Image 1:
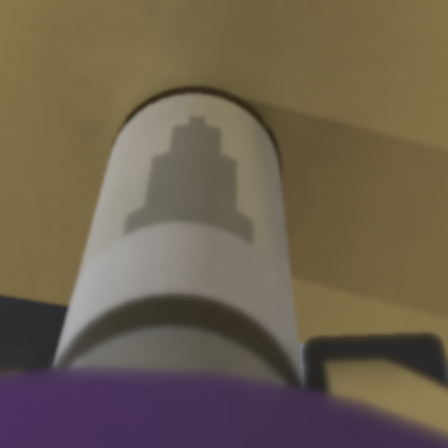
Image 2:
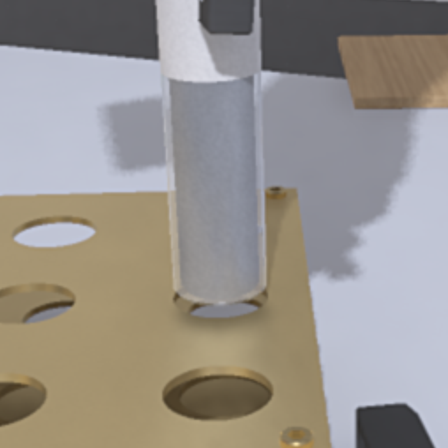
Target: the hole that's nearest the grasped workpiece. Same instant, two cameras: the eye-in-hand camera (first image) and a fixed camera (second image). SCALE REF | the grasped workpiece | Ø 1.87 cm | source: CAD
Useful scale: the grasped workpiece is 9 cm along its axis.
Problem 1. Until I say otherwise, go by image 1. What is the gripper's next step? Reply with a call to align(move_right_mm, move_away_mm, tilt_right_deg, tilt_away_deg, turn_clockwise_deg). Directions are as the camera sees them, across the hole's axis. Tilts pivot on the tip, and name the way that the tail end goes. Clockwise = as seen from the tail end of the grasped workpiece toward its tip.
align(0.1, 0.0, -1, 0, 0)
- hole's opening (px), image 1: (195, 170)
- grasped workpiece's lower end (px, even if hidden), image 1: (193, 174)
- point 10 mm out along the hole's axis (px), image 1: (192, 197)
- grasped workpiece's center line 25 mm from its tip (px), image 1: (187, 250)
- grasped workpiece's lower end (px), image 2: (220, 288)
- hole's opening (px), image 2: (220, 296)
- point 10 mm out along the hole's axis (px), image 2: (219, 251)
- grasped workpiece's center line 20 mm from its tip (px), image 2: (216, 195)
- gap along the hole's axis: 1.9 mm
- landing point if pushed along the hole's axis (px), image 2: (220, 297)
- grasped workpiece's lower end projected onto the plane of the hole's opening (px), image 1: (194, 169)
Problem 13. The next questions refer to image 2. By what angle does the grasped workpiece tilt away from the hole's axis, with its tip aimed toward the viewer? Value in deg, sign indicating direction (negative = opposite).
0
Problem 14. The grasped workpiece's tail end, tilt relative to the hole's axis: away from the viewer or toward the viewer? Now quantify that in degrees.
0°
